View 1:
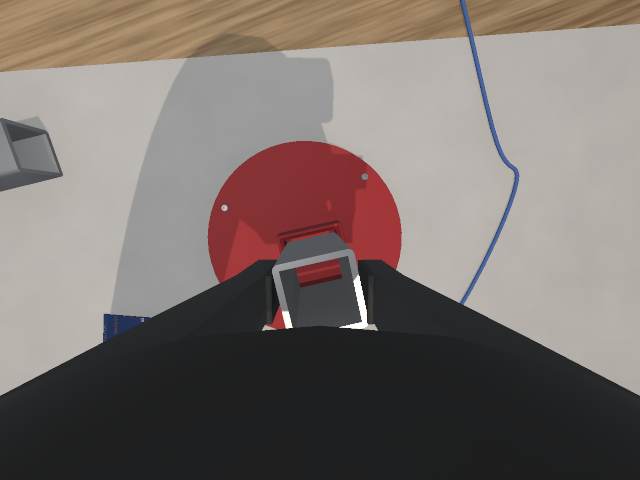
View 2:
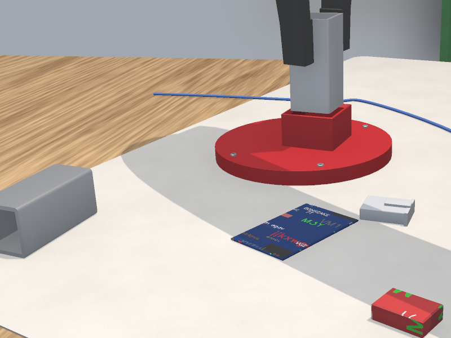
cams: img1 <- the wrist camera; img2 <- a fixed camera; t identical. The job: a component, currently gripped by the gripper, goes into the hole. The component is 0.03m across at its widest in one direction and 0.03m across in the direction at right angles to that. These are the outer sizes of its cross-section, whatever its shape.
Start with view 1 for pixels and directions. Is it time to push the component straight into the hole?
Yes. It's lined up and straight, so slide it straight in.
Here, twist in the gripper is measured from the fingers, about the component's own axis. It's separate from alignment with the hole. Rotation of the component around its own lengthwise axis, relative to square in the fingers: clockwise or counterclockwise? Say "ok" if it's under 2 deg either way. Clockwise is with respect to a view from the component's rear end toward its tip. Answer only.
counterclockwise
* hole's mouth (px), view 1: [315, 261]
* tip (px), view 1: [316, 262]
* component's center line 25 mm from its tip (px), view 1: [317, 272]
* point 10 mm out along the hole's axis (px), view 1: [316, 264]
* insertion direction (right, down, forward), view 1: [-0.04, -0.12, 0.99]
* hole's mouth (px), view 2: [316, 108]
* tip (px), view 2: [317, 106]
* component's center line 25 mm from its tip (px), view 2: [316, 72]
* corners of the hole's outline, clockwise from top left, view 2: [287, 113], [304, 101], [345, 105], [329, 116]
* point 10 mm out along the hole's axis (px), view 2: [316, 95]
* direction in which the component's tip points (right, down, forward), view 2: [0.06, 0.94, 0.35]
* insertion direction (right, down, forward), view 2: [0.06, 0.94, 0.34]
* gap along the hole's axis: 1.6 mm
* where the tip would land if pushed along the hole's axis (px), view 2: [317, 108]
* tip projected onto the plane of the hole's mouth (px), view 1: [316, 261]
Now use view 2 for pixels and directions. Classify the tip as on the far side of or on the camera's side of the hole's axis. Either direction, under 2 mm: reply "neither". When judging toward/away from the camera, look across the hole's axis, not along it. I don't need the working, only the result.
neither
